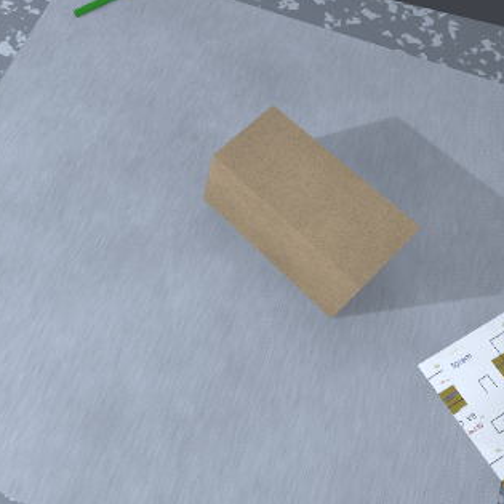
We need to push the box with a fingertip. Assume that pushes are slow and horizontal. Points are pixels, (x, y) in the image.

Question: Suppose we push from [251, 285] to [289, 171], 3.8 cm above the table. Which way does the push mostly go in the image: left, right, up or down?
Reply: up

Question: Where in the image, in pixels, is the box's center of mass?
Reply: [302, 211]

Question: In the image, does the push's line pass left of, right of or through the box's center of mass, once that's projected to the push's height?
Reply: Left of it

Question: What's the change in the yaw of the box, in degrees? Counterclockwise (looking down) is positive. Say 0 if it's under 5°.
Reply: -32
